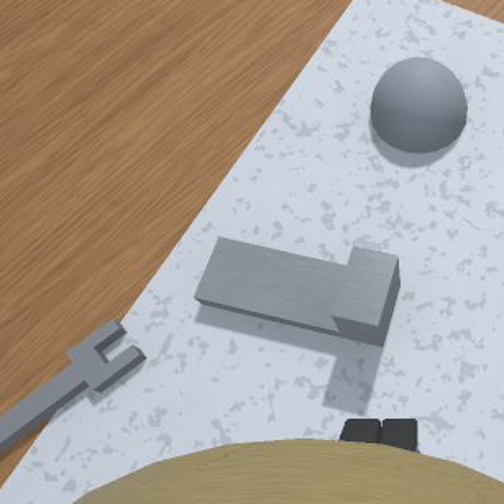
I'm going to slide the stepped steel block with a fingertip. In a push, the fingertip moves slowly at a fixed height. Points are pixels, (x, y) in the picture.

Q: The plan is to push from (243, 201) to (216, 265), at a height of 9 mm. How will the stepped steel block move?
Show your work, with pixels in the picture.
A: In the picture, it goes mostly down.
The center of mass is at (322, 292).
The push's line passes left of the center of mass.
Pushing down, left of the center of mass, turns it counterclockwise.
Answer: It slides, and turns counterclockwise by about 15° (seen from above).
